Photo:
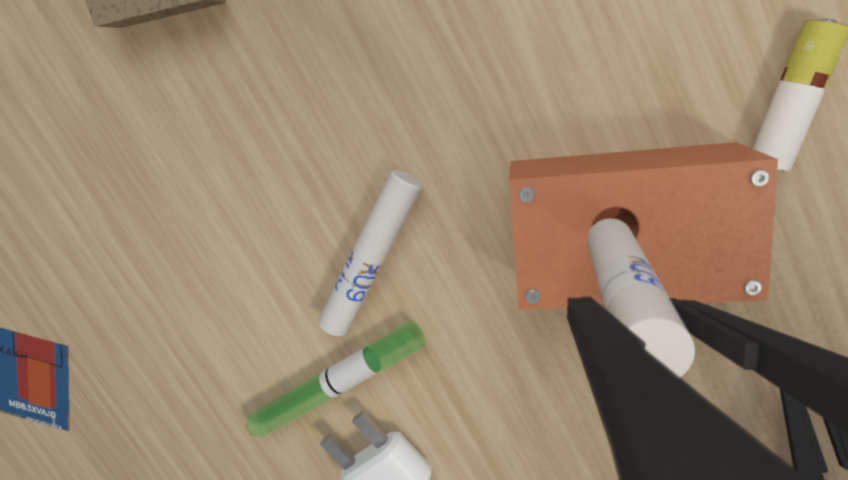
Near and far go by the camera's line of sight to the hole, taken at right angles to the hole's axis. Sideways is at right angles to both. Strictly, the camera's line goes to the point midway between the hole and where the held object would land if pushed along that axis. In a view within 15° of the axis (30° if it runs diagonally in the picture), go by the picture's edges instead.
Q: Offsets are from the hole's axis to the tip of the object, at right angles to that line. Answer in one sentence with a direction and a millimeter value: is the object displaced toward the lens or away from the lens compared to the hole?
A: It is displaced 2 mm toward the lens.
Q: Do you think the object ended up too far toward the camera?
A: Yes
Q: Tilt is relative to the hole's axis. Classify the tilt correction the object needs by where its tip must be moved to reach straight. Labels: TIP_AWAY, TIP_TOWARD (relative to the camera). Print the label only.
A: TIP_TOWARD
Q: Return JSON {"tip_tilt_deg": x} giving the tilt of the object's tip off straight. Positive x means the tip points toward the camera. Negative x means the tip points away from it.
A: {"tip_tilt_deg": -2}
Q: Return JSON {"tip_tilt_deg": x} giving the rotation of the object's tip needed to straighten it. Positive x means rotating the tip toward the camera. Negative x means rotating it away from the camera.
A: {"tip_tilt_deg": 2}
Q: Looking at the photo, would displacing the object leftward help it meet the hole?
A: No
